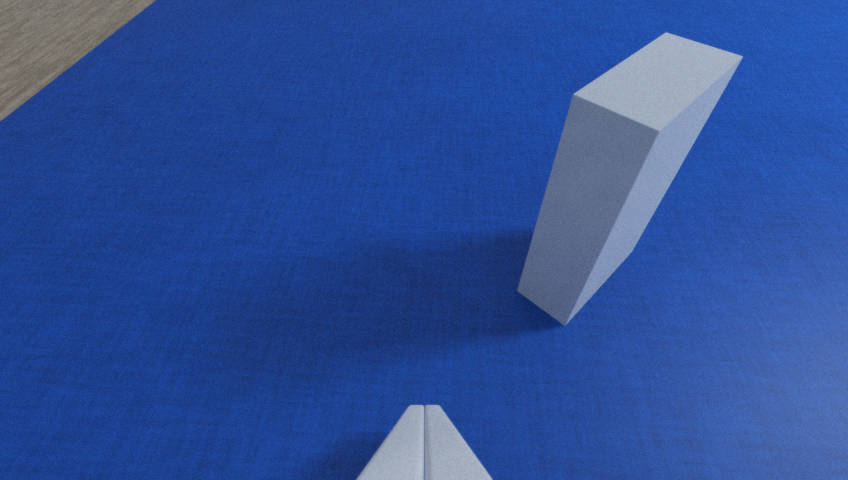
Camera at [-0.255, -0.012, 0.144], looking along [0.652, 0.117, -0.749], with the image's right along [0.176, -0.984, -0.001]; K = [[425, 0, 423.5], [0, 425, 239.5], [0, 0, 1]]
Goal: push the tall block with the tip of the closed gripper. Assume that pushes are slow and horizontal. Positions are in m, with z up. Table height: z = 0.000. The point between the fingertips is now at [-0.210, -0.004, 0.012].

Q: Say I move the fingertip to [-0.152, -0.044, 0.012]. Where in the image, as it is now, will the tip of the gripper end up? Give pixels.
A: [555, 281]

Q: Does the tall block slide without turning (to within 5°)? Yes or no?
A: Yes
